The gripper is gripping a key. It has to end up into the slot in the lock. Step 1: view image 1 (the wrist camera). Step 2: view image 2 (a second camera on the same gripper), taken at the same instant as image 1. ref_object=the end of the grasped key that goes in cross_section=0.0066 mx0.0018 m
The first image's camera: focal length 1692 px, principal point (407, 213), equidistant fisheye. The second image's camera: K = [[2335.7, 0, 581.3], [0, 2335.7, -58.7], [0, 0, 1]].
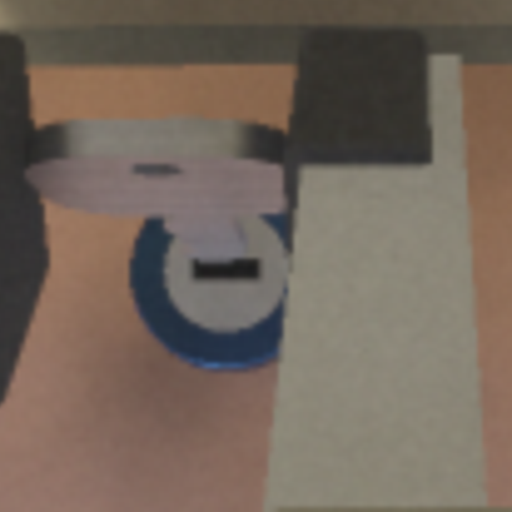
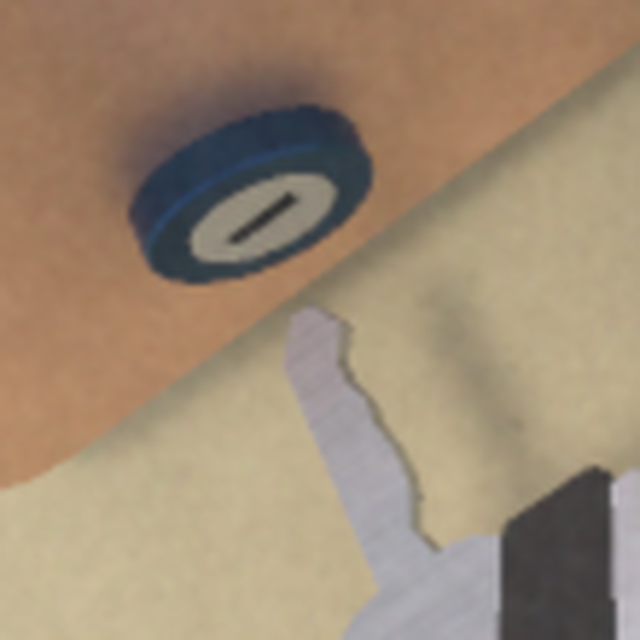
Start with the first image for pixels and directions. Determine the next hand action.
It's lined up and straight, so guide it straight in.
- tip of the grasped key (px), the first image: (216, 251)
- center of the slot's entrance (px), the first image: (226, 269)
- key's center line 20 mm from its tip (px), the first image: (189, 208)
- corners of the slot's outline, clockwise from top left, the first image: (191, 258), (261, 258), (261, 281), (191, 280)
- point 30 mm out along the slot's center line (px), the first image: (189, 208)
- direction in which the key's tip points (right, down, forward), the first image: [0.00, 0.21, 0.98]
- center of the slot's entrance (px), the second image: (263, 218)
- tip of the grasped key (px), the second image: (306, 313)
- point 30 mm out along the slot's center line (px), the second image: (405, 543)
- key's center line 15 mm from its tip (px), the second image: (378, 477)
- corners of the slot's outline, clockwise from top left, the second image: (222, 240), (287, 192), (303, 196), (239, 244)
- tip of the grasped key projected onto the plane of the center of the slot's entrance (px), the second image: (264, 218)
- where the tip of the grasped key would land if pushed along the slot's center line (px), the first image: (226, 268)
